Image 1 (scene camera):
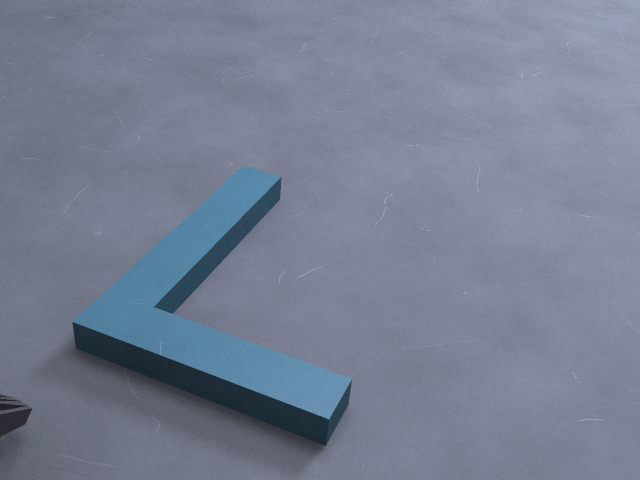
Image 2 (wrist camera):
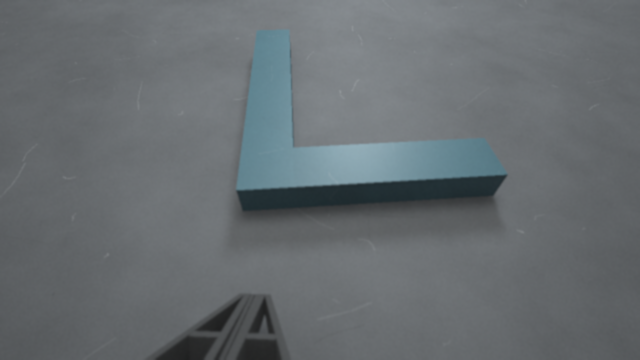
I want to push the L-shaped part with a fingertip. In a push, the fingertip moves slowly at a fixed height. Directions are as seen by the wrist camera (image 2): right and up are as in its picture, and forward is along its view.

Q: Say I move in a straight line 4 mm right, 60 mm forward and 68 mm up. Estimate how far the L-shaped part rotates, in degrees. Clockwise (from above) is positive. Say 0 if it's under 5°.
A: 12
